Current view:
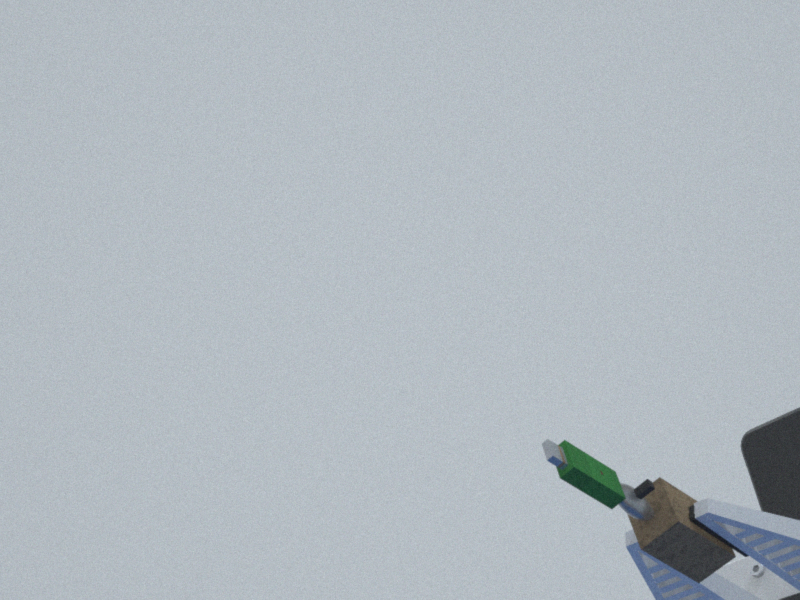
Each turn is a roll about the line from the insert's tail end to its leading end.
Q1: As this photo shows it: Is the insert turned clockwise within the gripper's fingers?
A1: No
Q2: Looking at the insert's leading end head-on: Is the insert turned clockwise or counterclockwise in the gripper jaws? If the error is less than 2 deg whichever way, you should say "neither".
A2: Counterclockwise
